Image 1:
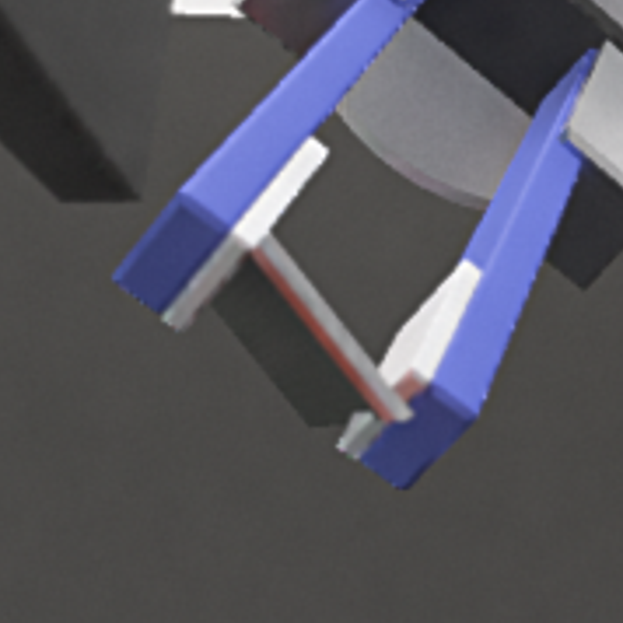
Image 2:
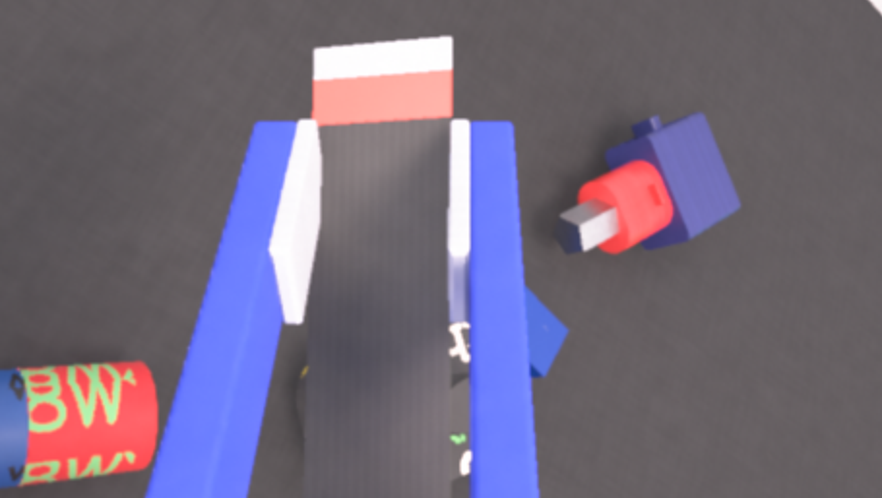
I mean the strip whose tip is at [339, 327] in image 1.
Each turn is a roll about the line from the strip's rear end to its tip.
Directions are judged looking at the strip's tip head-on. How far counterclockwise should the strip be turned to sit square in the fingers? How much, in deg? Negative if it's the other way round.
15

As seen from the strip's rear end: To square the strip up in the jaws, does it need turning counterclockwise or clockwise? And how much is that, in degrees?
Clockwise, 15°

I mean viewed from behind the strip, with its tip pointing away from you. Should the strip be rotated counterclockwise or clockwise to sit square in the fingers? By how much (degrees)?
Clockwise, 15°

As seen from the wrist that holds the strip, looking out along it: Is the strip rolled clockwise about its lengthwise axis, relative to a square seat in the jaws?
No

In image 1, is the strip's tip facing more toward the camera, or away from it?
Toward
